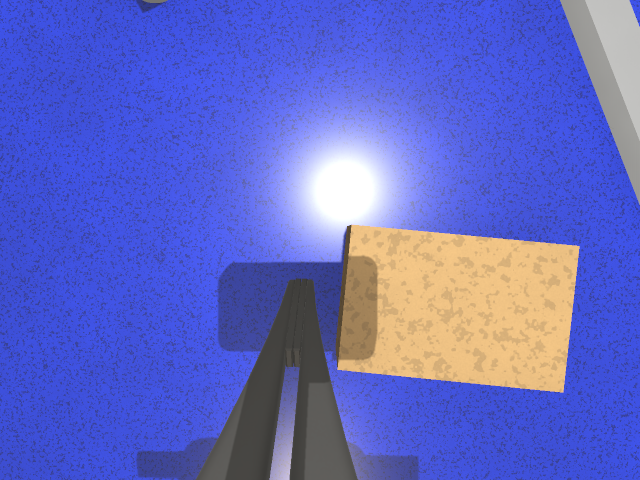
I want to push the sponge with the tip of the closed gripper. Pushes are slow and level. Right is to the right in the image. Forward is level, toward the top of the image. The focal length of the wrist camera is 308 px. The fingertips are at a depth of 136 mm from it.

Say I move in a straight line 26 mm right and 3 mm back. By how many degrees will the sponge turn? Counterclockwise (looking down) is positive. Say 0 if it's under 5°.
0
